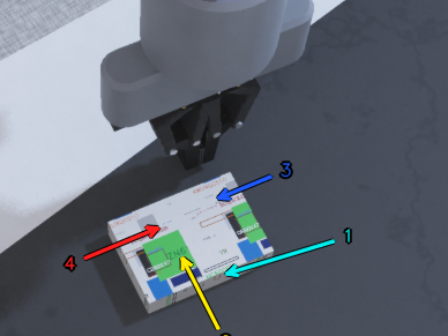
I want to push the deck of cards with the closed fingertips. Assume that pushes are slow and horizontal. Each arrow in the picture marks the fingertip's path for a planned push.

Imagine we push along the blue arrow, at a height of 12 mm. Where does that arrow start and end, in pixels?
From (270, 176) to (219, 197)

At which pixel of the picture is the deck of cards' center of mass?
(189, 242)

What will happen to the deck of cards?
It slides, and turns counterclockwise by about 5° (seen from above).
